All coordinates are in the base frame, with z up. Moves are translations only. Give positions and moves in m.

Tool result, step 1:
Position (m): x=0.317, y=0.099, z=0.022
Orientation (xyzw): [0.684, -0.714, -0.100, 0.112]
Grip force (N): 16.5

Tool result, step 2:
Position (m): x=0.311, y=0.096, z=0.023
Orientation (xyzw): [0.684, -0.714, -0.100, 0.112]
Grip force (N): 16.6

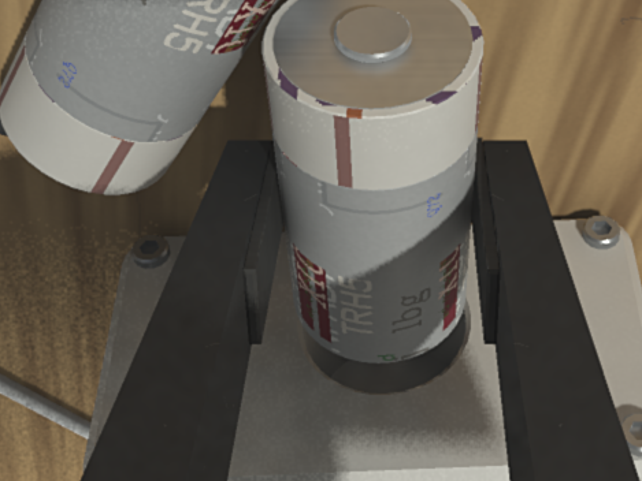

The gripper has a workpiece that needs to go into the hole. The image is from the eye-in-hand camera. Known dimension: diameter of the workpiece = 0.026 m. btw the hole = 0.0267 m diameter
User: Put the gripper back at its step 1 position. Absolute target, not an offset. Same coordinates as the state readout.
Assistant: x=0.317, y=0.099, z=0.022
